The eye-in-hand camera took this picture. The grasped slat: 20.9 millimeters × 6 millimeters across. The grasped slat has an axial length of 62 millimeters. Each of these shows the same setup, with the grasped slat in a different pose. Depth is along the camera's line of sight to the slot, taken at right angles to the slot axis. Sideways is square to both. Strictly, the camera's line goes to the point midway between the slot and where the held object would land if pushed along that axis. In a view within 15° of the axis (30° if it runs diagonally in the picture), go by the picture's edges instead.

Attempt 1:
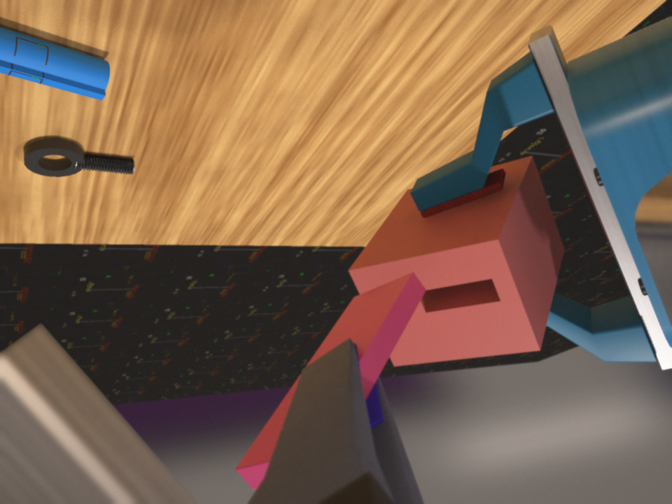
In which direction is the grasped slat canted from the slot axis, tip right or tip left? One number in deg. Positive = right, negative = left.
1
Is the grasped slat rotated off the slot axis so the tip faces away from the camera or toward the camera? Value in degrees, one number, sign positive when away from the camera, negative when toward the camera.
-2
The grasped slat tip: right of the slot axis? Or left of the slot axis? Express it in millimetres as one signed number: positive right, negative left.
-16.5
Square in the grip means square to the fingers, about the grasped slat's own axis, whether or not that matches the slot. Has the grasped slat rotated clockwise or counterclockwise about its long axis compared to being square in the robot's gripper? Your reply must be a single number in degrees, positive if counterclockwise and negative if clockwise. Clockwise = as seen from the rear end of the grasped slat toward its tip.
0
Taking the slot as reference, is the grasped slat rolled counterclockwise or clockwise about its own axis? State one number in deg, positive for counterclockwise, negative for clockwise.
12
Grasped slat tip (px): x=389, y=293
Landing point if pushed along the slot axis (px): x=399, y=275

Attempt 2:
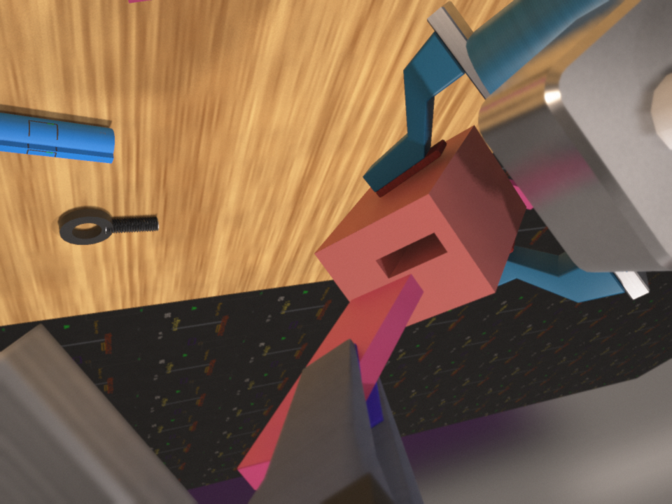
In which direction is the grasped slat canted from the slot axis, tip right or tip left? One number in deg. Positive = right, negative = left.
0
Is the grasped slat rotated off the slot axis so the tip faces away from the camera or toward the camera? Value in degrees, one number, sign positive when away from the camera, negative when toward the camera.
0
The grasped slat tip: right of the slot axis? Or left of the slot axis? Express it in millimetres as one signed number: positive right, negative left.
0.0
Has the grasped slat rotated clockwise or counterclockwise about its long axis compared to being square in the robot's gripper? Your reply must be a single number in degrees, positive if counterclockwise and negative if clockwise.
0
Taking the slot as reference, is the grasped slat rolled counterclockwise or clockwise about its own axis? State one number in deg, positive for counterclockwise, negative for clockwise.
0
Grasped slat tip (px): x=386, y=295
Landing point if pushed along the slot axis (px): x=410, y=256

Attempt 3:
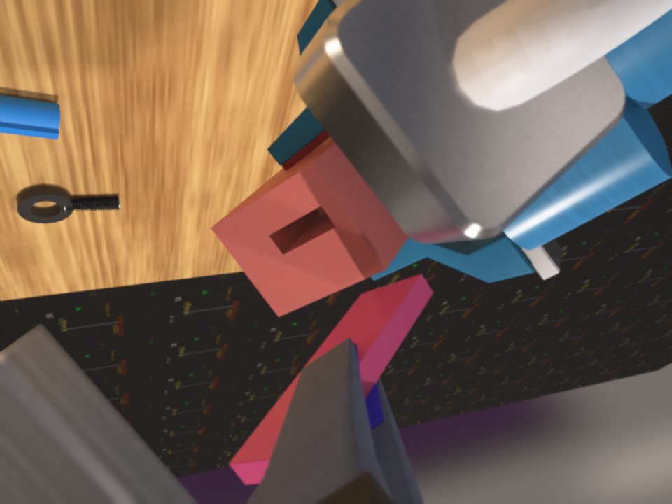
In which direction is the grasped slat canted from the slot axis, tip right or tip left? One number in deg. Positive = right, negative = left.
2
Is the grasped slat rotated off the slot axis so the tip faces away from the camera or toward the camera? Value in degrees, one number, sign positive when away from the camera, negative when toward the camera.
-3
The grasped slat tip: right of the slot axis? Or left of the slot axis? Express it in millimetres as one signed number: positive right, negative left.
30.6
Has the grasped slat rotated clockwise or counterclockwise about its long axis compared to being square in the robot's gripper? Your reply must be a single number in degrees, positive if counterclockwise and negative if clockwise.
-2
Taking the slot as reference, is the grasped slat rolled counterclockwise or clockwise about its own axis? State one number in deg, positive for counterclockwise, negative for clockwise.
-2
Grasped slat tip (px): x=396, y=292
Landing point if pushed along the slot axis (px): x=402, y=283

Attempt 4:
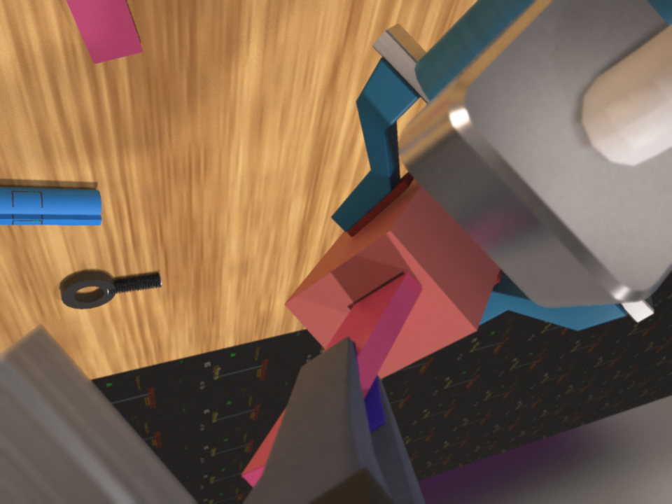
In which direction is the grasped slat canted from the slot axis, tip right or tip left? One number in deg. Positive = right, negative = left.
0
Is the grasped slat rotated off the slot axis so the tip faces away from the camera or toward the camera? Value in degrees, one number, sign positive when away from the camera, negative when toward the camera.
0
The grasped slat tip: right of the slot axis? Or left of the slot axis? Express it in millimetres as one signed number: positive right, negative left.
0.9
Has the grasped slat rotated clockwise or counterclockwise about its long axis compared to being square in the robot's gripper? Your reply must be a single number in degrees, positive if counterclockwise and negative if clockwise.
7
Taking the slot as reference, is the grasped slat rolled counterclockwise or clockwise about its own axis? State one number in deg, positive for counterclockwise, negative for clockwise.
0
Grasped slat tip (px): x=387, y=296
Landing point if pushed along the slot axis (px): x=387, y=296
